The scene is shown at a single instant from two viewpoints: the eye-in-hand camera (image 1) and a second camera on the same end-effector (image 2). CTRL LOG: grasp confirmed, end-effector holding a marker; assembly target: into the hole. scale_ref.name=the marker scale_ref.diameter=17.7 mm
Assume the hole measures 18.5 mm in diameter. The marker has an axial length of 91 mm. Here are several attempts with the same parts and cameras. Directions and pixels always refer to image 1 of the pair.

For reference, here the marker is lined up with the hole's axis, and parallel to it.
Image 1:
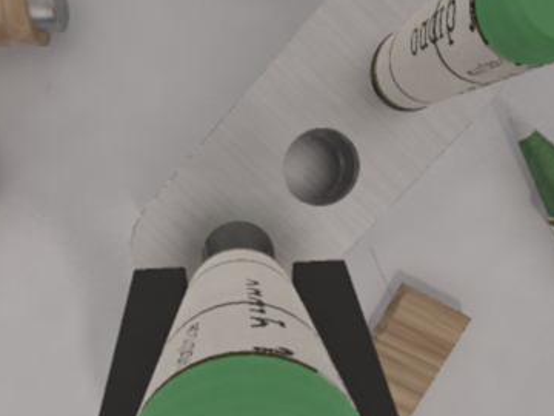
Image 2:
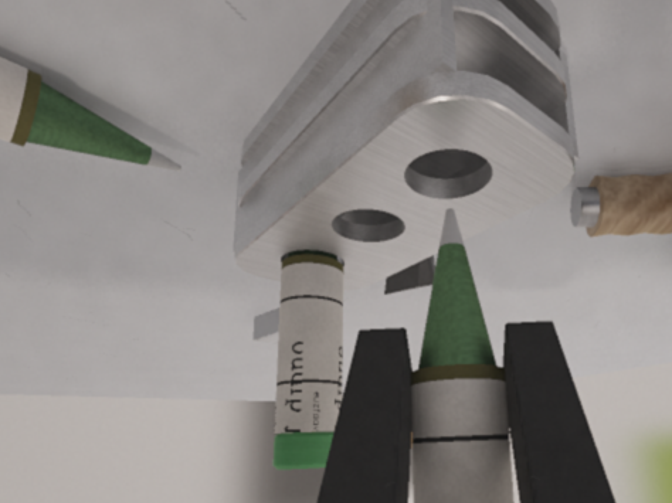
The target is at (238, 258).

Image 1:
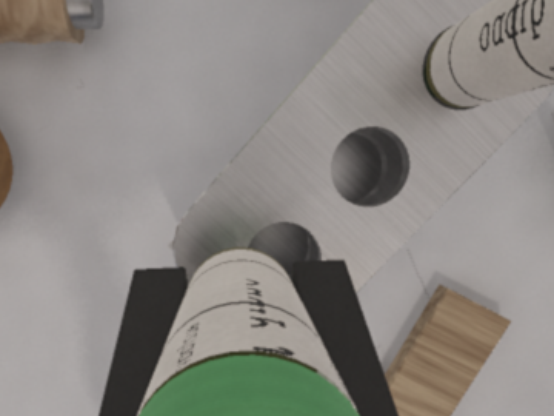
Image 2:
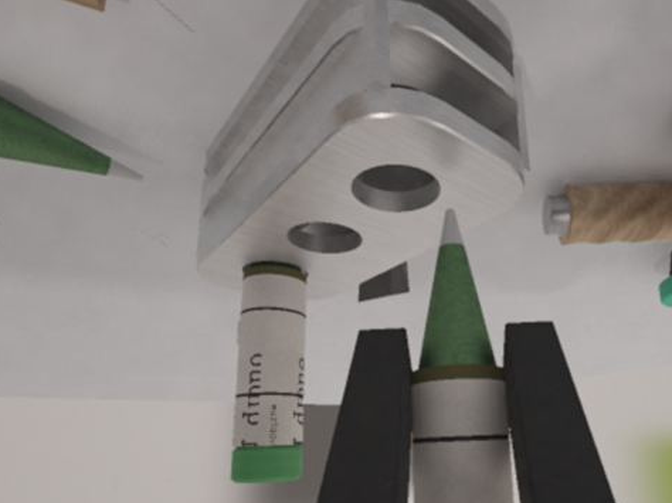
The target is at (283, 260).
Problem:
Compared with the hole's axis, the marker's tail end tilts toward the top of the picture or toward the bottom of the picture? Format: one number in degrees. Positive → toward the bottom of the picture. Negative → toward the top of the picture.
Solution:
0

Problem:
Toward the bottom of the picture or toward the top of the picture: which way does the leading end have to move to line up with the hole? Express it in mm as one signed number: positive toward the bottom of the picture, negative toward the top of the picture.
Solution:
0.0

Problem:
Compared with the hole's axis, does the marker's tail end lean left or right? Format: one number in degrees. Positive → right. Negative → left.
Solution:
0

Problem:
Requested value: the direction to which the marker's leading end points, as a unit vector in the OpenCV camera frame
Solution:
[0.01, -0.20, 0.98]
